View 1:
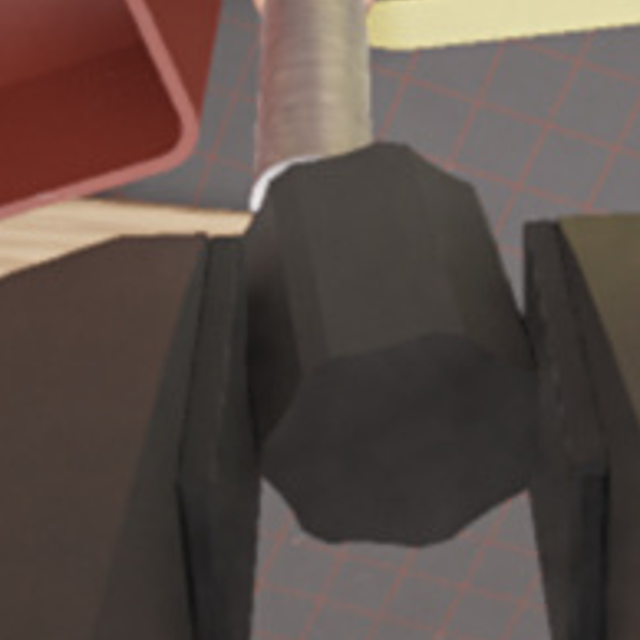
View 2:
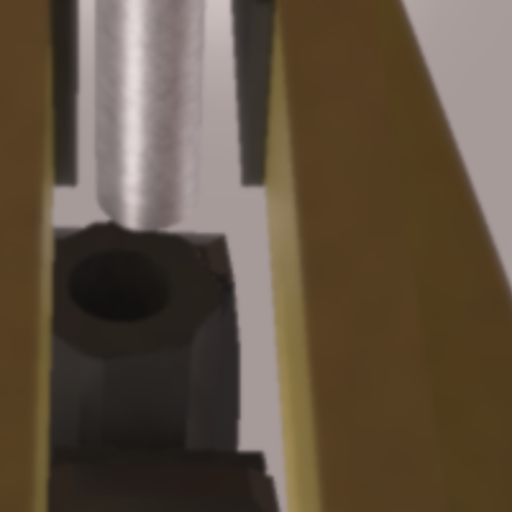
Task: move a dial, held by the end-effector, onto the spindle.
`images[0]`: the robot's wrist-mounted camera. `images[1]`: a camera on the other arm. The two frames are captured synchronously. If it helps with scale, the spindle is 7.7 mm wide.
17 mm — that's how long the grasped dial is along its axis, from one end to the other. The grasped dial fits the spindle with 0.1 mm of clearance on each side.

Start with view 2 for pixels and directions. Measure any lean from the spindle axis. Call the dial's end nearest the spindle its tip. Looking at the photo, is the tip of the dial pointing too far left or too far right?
It's pointing too far right.
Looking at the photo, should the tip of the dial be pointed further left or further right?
It should be pointed further left.
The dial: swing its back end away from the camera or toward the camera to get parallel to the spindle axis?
away
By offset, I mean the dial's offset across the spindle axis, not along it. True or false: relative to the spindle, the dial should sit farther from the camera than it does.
True
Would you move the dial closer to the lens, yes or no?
No
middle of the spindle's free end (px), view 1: (312, 204)
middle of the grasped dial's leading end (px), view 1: (360, 245)
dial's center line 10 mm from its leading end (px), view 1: (386, 357)
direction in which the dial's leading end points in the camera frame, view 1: [-0.17, -0.54, 0.82]
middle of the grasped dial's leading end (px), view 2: (120, 285)
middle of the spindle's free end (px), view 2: (147, 191)
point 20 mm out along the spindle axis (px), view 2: (145, 364)
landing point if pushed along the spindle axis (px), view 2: (120, 224)
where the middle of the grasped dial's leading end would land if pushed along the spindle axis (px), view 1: (358, 173)
